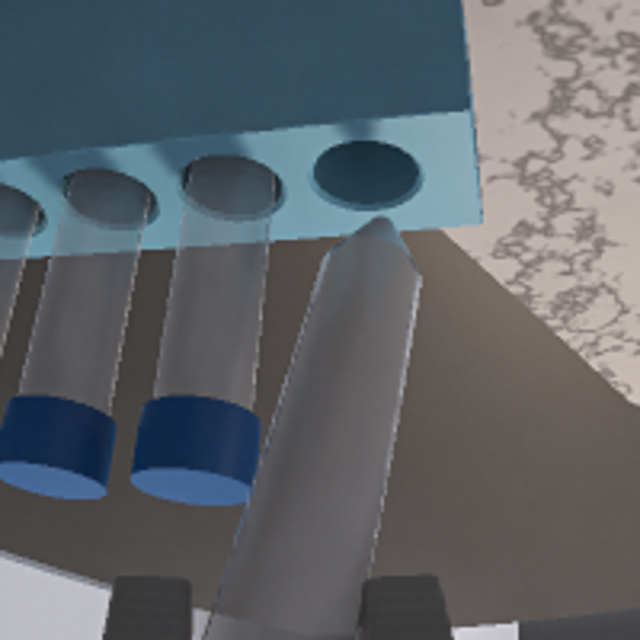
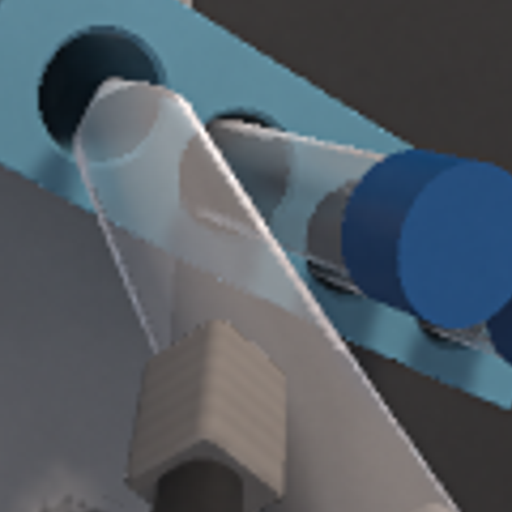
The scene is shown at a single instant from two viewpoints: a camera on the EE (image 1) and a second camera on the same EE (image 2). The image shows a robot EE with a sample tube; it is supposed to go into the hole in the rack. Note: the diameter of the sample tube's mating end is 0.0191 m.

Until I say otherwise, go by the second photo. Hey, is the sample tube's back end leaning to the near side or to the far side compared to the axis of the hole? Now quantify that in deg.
1 deg to the near side
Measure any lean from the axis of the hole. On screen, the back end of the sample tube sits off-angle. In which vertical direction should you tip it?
Up
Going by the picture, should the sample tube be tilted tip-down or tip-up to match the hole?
tip-down
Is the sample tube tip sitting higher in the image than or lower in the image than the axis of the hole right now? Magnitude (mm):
1.2 mm higher
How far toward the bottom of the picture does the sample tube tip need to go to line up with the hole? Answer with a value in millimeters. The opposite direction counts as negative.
+1.2
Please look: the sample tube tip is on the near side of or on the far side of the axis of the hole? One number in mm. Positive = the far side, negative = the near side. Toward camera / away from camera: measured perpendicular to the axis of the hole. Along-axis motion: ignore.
-3.4
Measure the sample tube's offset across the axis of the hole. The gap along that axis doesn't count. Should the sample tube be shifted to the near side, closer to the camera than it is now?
No
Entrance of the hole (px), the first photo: [365, 177]
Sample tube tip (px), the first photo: [382, 225]
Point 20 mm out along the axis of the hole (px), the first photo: [363, 257]
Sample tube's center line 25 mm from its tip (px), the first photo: [363, 304]
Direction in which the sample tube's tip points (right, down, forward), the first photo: [0.22, -0.55, 0.81]
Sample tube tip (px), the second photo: [112, 92]
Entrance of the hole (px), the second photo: [103, 97]
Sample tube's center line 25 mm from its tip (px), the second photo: [150, 168]
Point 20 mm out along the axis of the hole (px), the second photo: [147, 109]
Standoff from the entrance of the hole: 12.3 mm
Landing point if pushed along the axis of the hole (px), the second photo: [87, 85]
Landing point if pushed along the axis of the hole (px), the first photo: [382, 177]
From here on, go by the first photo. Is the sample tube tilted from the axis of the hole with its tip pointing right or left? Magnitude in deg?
7 deg right
